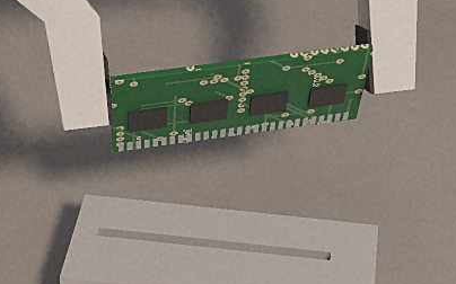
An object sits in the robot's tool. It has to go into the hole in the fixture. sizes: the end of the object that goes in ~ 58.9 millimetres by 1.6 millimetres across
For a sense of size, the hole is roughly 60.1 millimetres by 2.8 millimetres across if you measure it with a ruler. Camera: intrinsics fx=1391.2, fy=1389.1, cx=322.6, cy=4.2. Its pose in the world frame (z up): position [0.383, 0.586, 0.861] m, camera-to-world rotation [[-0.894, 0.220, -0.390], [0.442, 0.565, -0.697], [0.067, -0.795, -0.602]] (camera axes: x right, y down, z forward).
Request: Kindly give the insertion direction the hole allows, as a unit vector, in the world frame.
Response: [0.00, 0.00, -1.00]
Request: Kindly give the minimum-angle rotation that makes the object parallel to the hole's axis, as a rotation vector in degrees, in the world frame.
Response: [16, -5, 0]
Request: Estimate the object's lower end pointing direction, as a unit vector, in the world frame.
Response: [-0.08, -0.27, -0.96]
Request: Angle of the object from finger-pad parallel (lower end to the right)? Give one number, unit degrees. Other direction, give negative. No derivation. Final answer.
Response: 1
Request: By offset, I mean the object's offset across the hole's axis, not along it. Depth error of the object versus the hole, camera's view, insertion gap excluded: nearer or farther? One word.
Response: nearer
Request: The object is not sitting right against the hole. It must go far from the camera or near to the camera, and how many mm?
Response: Far from the camera, by 1.1 mm.
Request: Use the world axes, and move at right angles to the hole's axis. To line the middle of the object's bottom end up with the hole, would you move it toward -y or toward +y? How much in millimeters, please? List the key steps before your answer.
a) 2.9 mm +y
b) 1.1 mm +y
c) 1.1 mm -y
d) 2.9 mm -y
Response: Move to the right ≈ -4.6 mm, along [-0.91, 0.41, 0.00]
Move away from the viewer ≈ 1.1 mm, along [-0.41, -0.91, 0.00]
y: -4.6 × 0.41 + 1.1 × -0.91 = -2.9 mm
Final answer: d
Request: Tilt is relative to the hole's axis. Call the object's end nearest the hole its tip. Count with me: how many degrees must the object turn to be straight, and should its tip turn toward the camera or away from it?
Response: 16 degrees, toward the camera.
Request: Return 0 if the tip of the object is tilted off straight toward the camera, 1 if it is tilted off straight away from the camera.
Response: 1
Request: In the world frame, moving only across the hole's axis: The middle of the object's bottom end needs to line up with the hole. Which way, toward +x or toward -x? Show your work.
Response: Move to the right ≈ -4.6 mm, along [-0.91, 0.41, 0.00]
Move away from the viewer ≈ 1.1 mm, along [-0.41, -0.91, 0.00]
x: -4.6 × -0.91 + 1.1 × -0.41 = 3.7 mm
Final answer: +x
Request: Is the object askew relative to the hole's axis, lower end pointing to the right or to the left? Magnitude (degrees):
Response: left, 2 deg
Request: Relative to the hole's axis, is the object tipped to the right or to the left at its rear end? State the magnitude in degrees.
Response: right, 2 deg
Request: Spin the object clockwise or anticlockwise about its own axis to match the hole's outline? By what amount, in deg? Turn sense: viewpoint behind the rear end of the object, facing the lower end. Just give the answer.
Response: clockwise, 19 deg
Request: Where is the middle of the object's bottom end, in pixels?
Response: x=236, y=133
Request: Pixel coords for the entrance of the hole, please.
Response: x=213, y=243
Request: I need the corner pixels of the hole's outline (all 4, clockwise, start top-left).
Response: x=98, y=227, x=331, y=252, x=330, y=260, x=96, y=235
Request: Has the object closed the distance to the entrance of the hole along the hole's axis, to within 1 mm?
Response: no
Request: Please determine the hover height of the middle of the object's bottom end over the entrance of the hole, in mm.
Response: 39.6 mm
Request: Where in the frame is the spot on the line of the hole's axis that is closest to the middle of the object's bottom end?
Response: x=217, y=129
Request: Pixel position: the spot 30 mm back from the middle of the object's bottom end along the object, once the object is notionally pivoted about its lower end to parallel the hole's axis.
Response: x=240, y=34
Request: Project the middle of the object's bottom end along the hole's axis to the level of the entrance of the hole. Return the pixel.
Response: x=231, y=247
